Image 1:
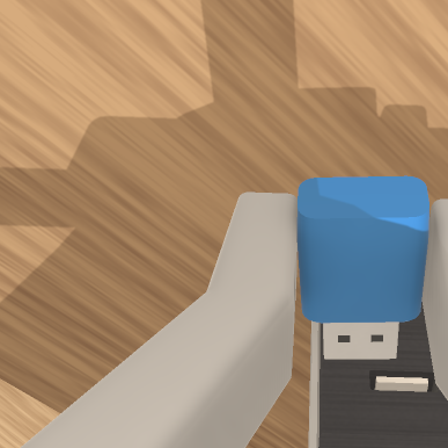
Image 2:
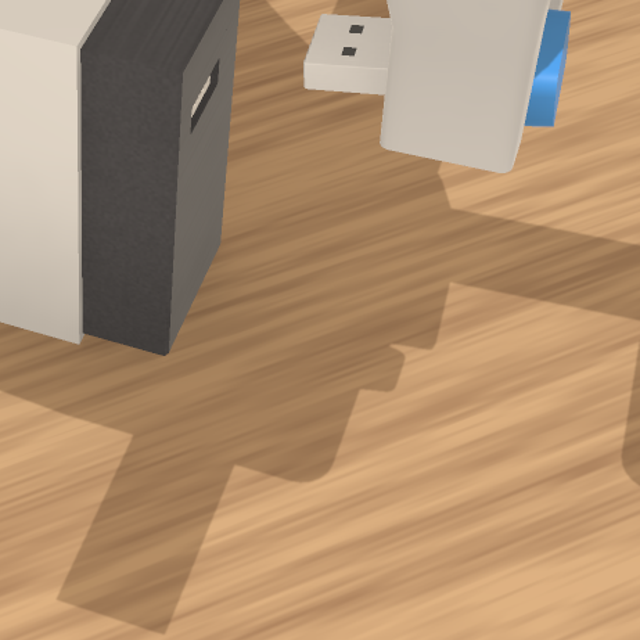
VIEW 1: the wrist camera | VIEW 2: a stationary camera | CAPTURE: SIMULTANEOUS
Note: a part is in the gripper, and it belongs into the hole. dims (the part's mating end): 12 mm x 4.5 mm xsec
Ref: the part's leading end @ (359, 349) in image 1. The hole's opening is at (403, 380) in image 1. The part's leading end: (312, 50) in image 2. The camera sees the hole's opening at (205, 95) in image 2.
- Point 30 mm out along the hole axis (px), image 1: (423, 250)
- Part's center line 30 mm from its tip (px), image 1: (362, 216)
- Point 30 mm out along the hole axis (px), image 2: (415, 145)
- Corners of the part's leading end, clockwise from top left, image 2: (320, 12), (321, 39), (303, 89), (302, 63)
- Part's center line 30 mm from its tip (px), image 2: (534, 66)
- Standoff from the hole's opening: 12.5 mm
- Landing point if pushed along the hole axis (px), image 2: (227, 31)
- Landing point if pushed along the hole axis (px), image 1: (354, 399)
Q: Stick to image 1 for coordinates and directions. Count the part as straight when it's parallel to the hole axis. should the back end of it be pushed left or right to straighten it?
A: right
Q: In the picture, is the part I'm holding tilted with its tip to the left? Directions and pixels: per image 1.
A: No
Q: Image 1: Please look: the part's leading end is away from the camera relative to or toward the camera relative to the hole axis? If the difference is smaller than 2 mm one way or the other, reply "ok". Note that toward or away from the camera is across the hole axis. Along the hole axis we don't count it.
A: Toward
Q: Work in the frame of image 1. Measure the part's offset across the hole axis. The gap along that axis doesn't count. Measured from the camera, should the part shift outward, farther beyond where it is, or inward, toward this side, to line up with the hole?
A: Outward
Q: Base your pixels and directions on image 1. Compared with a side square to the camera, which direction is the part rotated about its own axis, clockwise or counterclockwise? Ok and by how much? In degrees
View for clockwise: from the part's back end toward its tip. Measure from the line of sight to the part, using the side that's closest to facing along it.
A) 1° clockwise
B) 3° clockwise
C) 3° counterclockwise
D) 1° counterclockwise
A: C
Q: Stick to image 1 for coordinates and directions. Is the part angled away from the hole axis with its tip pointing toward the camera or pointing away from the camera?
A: Away
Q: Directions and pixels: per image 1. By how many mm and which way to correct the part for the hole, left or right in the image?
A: 8.2 mm right
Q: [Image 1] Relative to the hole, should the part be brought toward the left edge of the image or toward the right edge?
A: It should be brought toward the right edge.
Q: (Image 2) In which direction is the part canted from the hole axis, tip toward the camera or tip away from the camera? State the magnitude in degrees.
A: Away, 2°
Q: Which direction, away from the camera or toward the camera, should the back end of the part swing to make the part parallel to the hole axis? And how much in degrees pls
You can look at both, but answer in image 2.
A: Away, 2°
